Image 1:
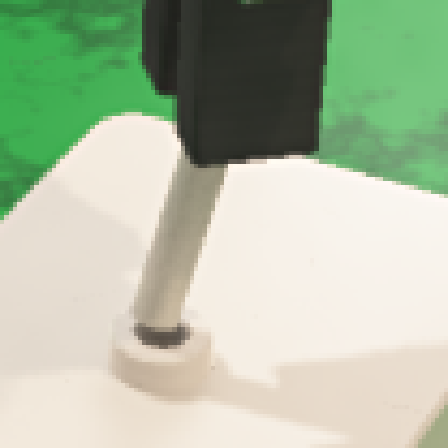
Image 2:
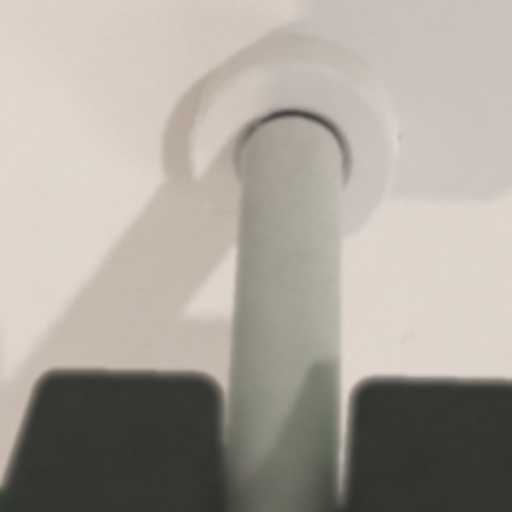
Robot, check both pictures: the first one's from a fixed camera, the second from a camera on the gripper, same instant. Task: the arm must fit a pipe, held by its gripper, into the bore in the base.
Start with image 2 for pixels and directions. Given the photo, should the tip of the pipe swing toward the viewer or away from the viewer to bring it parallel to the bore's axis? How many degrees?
13.1 deg away
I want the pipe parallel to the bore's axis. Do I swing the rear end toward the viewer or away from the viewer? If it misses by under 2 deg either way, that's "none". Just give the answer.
toward
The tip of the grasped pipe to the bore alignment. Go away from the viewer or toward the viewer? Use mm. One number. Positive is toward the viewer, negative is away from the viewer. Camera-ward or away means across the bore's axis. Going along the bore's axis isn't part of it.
-1.1
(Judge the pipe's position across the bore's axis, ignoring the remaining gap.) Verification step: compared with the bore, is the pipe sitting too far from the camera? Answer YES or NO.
NO
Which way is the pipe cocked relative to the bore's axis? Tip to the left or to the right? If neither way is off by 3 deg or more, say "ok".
left
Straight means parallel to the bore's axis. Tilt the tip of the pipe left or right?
Right
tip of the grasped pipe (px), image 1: (154, 316)
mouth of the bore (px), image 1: (161, 330)
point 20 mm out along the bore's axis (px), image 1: (170, 197)
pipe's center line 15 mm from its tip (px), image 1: (186, 214)
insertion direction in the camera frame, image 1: [0.03, 0.77, 0.63]
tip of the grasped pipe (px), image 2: (292, 158)
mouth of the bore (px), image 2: (292, 160)
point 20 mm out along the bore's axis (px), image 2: (272, 294)
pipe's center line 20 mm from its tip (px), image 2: (285, 364)
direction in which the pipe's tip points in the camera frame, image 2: [-0.02, -0.60, 0.80]
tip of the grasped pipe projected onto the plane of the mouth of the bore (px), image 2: (294, 145)
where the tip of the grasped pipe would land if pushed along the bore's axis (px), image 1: (153, 331)
